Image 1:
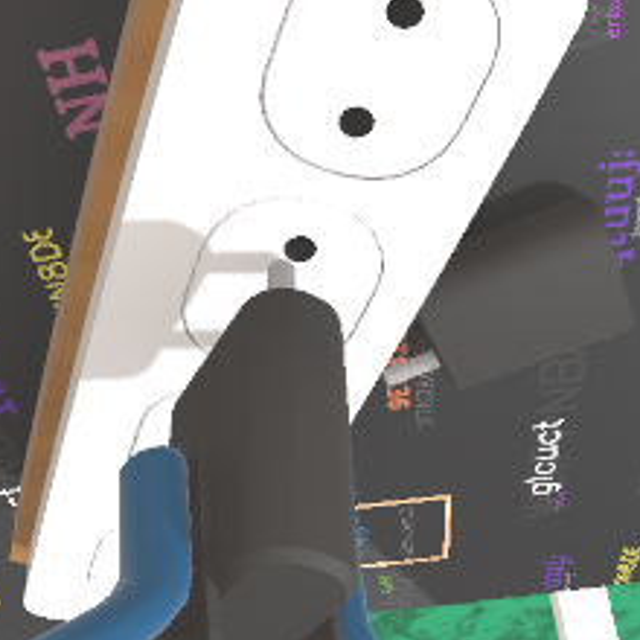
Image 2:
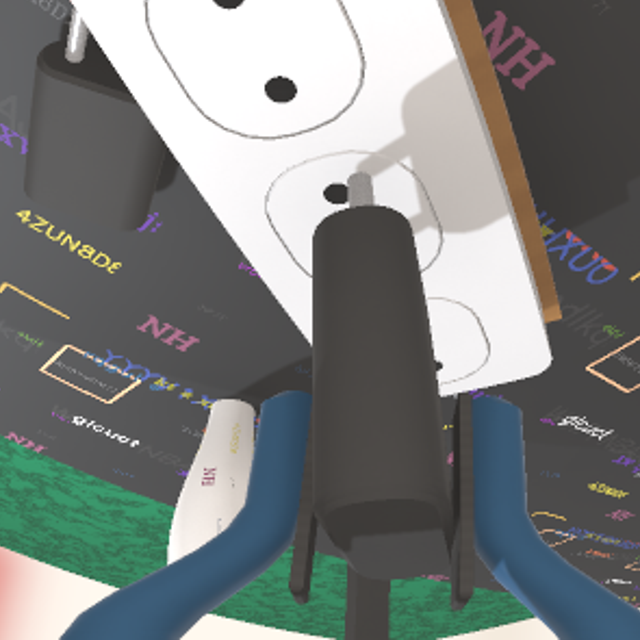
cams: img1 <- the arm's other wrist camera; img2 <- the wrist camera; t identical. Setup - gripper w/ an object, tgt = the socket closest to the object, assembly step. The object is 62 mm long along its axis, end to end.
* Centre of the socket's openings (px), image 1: (281, 292)
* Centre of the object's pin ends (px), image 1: (253, 307)
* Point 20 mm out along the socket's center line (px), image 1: (290, 376)
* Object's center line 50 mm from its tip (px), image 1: (248, 553)
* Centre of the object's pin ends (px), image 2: (369, 216)
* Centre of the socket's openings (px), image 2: (356, 227)
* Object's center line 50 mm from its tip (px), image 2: (388, 464)
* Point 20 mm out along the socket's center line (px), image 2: (355, 310)
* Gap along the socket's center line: 1.5 mm
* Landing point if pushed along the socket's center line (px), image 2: (369, 211)
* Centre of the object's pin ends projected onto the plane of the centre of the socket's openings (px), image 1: (253, 301)
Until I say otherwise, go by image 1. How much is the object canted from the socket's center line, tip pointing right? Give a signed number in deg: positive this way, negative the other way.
3
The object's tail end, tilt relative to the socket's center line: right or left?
Left
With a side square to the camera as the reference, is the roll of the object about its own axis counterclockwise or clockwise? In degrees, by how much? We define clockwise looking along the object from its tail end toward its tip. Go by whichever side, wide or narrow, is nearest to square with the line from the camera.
Clockwise, 27°
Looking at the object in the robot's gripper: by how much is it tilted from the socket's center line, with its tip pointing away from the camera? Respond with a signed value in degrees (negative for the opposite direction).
1
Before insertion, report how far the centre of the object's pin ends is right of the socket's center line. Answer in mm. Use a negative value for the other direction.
-4.8
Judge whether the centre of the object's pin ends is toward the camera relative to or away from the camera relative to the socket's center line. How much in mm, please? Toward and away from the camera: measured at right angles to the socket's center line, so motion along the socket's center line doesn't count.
Away, 1.6 mm
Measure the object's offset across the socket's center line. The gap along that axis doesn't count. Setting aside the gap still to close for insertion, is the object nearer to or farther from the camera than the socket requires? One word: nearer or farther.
farther
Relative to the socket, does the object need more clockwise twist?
No.
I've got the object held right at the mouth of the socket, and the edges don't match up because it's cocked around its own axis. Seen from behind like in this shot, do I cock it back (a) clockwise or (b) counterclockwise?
b
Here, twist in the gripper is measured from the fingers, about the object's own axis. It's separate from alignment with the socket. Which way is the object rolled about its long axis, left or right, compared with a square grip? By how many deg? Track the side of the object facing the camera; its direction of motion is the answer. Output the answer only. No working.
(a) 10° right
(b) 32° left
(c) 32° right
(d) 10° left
d
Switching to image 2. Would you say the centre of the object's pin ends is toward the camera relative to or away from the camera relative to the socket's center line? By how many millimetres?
Toward, 4.4 mm
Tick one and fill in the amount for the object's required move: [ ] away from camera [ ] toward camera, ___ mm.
Away from camera, 4.4 mm
